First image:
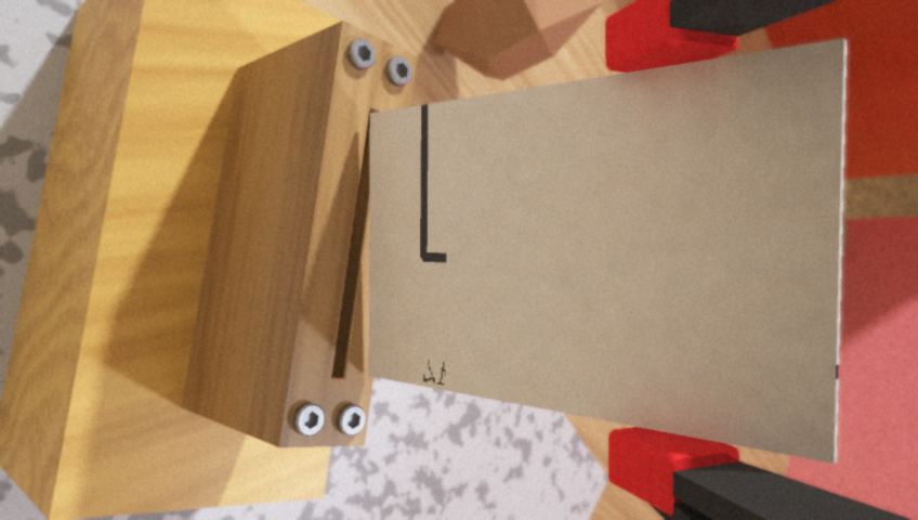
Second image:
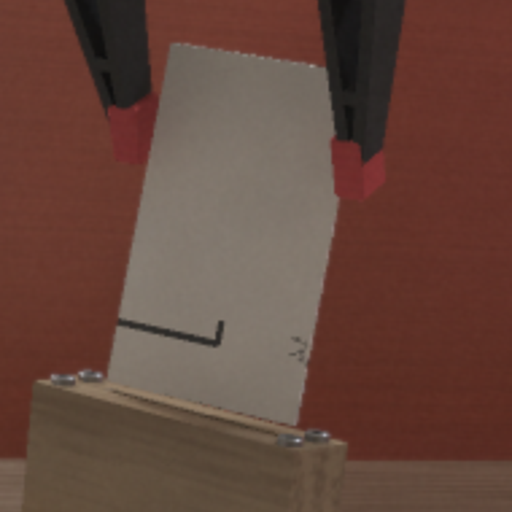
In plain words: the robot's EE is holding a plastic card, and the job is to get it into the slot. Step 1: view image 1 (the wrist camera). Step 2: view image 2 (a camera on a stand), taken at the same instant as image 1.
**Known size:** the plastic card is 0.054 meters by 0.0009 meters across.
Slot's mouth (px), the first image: x=357, y=241
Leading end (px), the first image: x=370, y=245
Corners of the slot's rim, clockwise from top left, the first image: x=370, y=108, x=381, y=112, x=344, y=378, x=332, y=377
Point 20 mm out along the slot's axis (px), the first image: x=420, y=239
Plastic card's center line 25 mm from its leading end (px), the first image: x=465, y=246
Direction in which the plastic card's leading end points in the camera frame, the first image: [-0.78, -0.02, 0.63]
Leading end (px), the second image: x=199, y=403
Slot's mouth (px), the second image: x=191, y=411
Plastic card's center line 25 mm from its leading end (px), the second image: x=218, y=302
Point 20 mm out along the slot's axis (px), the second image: x=199, y=330
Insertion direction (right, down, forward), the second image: [-0.10, 0.99, 0.10]
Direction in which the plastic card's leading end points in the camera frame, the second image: [-0.19, 0.98, -0.01]
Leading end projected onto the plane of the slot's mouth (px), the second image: x=198, y=411
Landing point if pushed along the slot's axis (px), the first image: x=364, y=245
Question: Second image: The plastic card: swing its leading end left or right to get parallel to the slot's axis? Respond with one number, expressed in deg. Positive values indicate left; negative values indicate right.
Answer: -5.2
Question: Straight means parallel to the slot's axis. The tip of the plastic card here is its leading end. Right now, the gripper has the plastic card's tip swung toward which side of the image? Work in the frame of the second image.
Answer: Left
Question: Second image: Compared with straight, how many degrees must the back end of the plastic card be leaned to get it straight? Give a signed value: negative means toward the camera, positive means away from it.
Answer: -6.1°
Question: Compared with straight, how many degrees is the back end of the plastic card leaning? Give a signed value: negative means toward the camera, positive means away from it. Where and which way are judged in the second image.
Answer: +6.1°
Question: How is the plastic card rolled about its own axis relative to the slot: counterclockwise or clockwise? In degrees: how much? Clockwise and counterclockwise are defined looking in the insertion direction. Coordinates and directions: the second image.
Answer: 10.4° counterclockwise
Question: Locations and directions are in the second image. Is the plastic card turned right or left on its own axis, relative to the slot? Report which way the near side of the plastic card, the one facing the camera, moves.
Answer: Right
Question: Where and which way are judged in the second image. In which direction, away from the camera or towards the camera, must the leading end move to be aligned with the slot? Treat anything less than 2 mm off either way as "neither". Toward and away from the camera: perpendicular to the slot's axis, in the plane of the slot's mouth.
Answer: neither
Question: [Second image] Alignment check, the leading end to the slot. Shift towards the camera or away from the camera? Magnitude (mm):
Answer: 1.1 mm towards
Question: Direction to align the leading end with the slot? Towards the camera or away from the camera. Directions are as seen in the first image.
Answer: Towards
